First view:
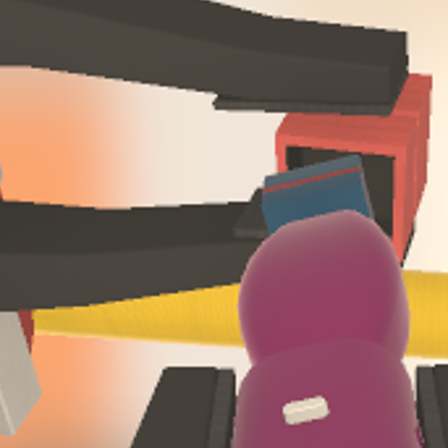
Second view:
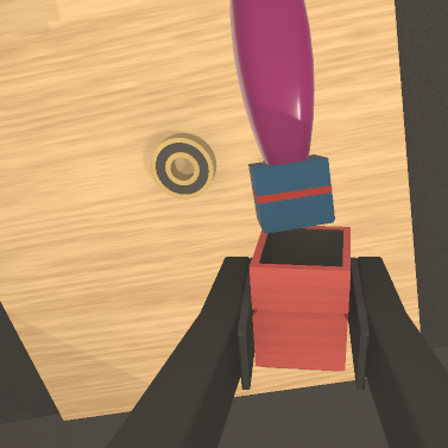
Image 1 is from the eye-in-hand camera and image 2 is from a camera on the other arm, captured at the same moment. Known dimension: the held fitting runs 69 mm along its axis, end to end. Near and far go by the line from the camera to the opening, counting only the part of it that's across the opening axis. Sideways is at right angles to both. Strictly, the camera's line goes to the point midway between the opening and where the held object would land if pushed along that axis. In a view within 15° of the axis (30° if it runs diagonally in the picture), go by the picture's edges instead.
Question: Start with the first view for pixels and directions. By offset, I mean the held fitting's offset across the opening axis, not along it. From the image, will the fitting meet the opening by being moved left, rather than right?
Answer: No

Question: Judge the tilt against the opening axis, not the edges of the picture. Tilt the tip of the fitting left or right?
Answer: Right

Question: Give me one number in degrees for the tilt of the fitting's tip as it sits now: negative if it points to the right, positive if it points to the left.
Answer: +9.2°

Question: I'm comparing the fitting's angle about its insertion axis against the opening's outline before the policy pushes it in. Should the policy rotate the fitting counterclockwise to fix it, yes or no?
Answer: No.

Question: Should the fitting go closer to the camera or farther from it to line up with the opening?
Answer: Farther

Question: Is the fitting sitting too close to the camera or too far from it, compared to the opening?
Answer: Too close

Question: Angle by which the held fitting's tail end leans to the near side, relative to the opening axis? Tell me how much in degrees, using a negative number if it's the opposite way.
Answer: 12.8
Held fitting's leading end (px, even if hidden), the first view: [323, 207]
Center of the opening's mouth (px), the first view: [339, 199]
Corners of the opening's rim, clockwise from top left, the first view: [287, 146], [393, 157], [390, 250], [290, 238]
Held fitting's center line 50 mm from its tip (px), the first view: [325, 399]
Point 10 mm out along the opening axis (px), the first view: [324, 236]
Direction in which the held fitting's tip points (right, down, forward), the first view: [-0.02, -0.52, 0.85]
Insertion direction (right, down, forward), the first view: [0.21, -0.63, 0.75]
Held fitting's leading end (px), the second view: [294, 222]
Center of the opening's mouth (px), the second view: [303, 245]
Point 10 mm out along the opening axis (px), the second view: [303, 197]
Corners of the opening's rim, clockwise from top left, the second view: [270, 227], [342, 230], [341, 265], [260, 262]
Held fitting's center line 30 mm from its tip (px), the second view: [270, 49]
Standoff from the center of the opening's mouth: 5.4 mm
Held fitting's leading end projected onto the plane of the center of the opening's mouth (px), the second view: [294, 247]
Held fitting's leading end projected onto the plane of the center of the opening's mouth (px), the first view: [331, 188]

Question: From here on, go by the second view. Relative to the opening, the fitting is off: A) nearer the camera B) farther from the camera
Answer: A

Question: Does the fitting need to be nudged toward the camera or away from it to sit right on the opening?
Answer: Away from it

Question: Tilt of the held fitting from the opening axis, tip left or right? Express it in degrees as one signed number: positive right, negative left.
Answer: 7.4

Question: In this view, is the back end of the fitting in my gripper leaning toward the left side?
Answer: Yes
